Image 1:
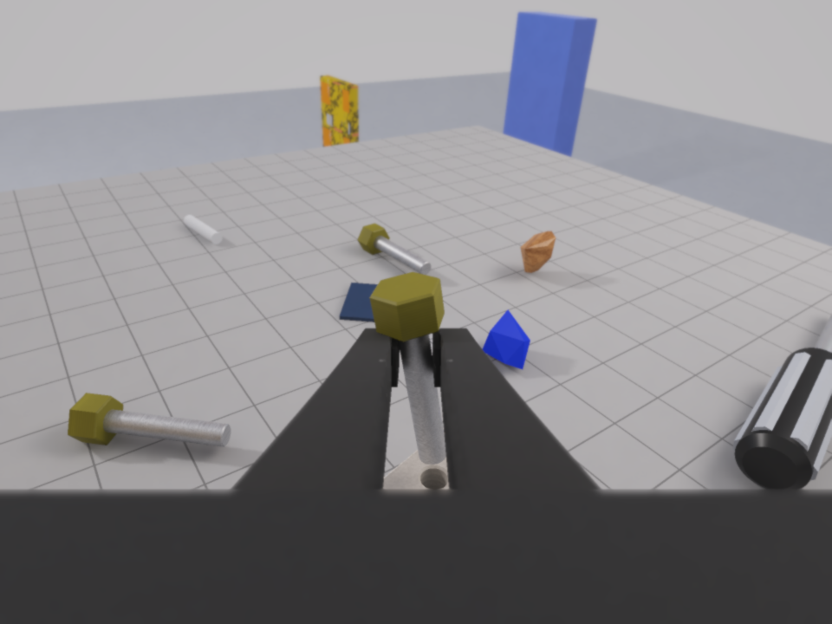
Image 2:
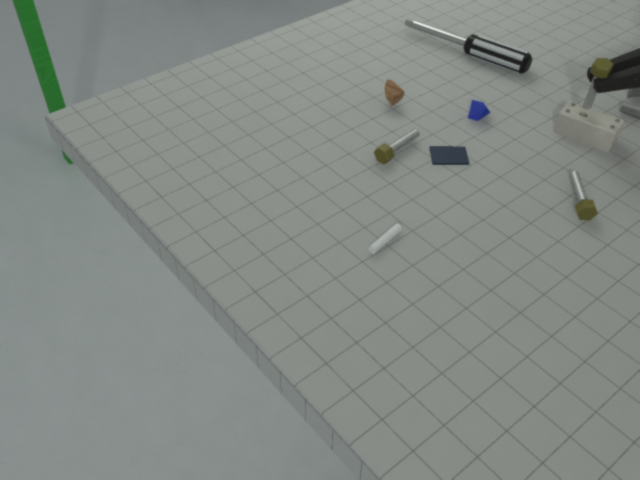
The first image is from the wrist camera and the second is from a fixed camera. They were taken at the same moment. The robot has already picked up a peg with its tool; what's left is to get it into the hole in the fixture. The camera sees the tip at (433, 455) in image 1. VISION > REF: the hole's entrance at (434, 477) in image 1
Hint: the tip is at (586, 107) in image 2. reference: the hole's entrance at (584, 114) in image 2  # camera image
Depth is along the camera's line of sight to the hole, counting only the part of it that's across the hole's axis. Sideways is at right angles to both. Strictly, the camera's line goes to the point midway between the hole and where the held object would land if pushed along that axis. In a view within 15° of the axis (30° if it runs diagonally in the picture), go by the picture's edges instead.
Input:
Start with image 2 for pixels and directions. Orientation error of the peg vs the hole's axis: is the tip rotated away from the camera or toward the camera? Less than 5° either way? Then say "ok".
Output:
Away

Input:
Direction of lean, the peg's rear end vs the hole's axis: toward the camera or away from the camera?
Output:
Toward

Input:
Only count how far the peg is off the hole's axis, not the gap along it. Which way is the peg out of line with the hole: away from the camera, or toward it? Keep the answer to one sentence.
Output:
It is out of line toward the camera.

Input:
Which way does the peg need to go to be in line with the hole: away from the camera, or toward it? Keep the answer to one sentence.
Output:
It needs to go away from the camera.
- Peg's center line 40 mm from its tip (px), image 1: (411, 322)
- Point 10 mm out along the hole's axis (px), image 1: (436, 450)
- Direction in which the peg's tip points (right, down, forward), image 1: [0.14, 0.88, 0.46]
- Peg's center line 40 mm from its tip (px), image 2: (600, 72)
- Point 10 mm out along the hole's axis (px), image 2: (587, 104)
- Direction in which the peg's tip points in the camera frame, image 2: [0.05, 0.57, 0.82]
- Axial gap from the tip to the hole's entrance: 8.1 mm
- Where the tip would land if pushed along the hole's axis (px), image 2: (584, 114)
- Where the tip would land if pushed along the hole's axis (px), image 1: (431, 477)

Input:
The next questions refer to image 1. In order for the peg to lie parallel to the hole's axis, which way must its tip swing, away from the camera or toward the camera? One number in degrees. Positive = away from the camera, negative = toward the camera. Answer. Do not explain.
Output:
3

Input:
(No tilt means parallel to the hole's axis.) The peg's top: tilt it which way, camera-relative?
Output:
Toward the camera.
